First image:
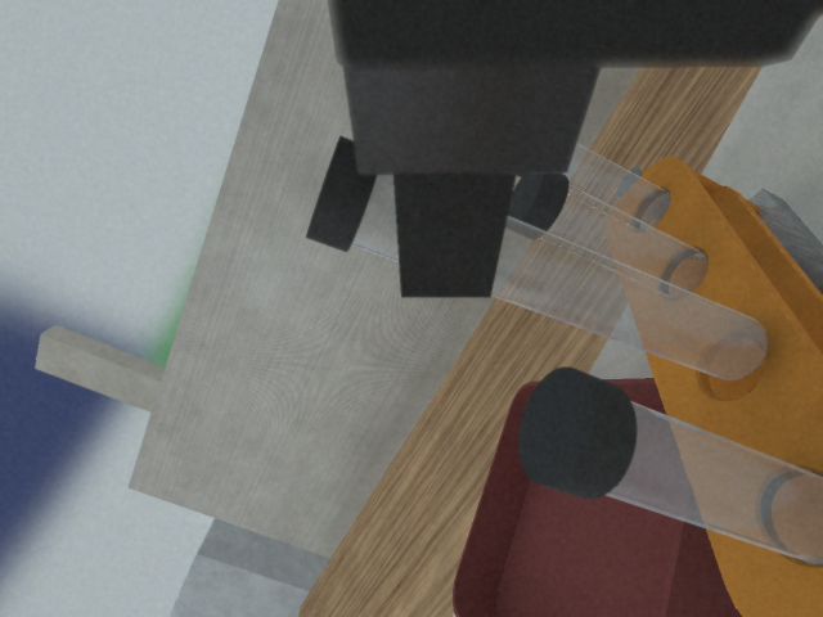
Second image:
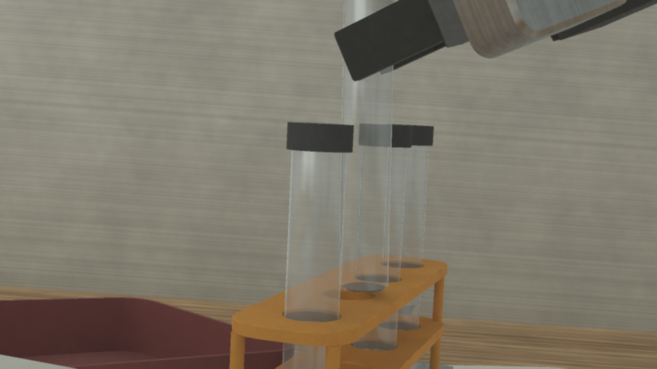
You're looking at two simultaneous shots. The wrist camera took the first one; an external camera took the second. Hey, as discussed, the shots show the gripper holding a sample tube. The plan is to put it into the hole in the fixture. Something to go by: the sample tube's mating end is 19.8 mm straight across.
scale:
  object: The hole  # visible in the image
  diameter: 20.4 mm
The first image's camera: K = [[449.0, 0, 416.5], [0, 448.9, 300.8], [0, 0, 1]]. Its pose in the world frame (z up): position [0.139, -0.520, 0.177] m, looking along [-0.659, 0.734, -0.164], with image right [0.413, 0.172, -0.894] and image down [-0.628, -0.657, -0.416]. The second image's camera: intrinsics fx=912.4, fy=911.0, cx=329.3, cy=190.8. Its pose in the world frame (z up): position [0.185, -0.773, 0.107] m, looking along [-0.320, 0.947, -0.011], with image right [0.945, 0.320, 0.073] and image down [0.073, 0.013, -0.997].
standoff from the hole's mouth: 3.4 mm
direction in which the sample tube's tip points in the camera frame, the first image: [0.92, 0.31, 0.25]
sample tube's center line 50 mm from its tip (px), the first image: (597, 294)
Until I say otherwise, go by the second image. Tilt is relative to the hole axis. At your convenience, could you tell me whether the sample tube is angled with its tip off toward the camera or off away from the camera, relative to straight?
Away
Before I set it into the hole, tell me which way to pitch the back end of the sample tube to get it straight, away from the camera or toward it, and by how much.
Away from the camera by 3°
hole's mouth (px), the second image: (348, 294)
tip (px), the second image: (363, 287)
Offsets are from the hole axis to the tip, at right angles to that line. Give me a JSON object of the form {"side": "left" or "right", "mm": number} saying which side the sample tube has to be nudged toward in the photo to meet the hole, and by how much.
{"side": "left", "mm": 6.1}
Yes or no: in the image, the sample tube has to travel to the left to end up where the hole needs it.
Yes
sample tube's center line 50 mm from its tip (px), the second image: (366, 165)
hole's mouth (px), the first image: (728, 365)
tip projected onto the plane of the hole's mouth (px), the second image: (363, 295)
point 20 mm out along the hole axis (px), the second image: (350, 246)
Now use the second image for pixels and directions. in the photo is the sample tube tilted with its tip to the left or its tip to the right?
right
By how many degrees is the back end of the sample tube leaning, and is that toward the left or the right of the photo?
2°, toward the left.
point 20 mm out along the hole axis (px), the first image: (676, 343)
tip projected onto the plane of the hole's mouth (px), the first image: (744, 352)
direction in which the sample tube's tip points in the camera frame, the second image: [-0.01, 0.99, 0.14]
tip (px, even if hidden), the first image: (735, 348)
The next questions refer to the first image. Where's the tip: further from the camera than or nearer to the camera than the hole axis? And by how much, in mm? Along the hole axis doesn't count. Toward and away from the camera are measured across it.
nearer, 2.2 mm
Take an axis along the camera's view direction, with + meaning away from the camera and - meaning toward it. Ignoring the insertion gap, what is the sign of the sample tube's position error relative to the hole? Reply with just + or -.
-
